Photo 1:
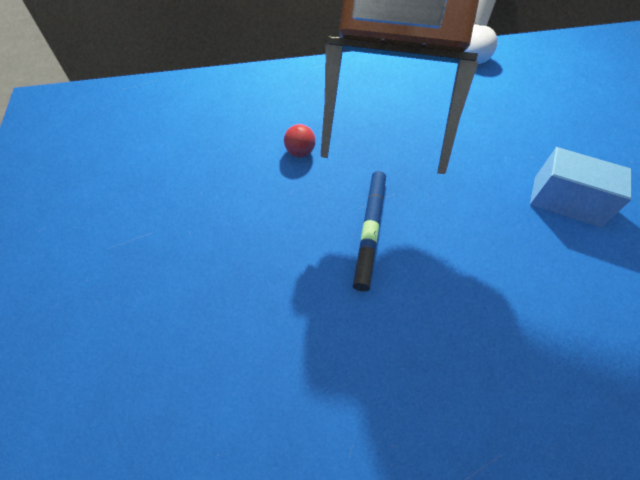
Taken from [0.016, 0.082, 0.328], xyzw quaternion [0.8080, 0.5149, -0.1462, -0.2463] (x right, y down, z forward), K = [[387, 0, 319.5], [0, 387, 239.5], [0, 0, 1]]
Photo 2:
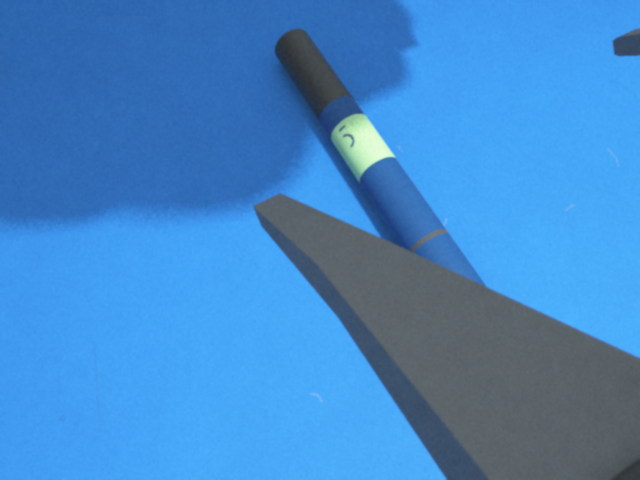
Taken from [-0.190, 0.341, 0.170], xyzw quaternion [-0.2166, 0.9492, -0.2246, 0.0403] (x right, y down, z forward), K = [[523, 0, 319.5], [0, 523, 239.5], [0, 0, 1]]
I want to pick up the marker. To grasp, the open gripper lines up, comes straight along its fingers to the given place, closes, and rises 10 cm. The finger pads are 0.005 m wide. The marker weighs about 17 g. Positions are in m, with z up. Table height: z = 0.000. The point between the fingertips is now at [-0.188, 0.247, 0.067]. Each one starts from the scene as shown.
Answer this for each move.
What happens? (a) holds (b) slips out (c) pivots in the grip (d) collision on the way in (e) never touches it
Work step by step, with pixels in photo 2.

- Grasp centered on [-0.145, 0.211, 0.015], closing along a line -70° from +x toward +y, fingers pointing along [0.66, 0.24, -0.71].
Open fingertips: [340, 215] and [357, 6]
Their height above the table: 0.015 m
Way in: clear.
The fingers overlap it by 0.004 m from their tips.
They meet a corner or a slope.
That's too steep for friction to hold.
Answer: b

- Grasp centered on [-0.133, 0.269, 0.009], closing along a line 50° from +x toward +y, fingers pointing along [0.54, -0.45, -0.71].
Open fingertips: [106, 269] and [378, 164]
Their height above the table: 0.009 m
Way in: a finger hits the marker at [392, 172].
Answer: d

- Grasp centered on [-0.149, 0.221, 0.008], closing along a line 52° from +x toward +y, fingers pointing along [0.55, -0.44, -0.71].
Open fingertips: [224, 181] and [460, 90]
Their height above the table: 0.008 m
Way in: clear.
The fingers overlap it by 0.014 m from their tips.
Width at the pads: 0.015 m
Once gripped, the pads press on it head-on.
Weight: about 17 g
Center of mass: [375, 167]
The pads can hold that.
Answer: a

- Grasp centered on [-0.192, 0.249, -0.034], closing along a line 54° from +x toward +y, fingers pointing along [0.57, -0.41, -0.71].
Open fingertips: [299, 335] and [503, 228]
Their height above the table: -0.034 m
Way in: a finger hits the table at [596, 263].
Answer: d

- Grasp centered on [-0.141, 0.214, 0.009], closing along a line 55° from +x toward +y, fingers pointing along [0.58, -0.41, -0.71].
Open fingertips: [217, 163] and [443, 65]
Their height above the table: 0.009 m
Way in: clear.
The fingers overlap it by 0.012 m from their tips.
Width at the pads: 0.015 m
Once gripped, the pads press on it head-on.
Weight: about 17 g
Center of mass: [375, 167]
The pads can hold that.
Answer: a
